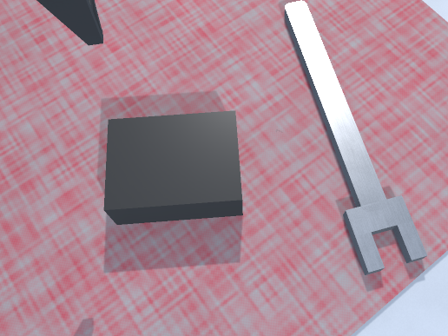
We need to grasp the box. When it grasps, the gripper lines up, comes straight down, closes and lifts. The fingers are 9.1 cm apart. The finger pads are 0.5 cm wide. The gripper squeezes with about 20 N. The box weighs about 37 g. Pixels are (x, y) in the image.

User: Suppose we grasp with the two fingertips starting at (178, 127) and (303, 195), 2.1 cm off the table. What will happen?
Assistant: A finger hits the box on the way in.
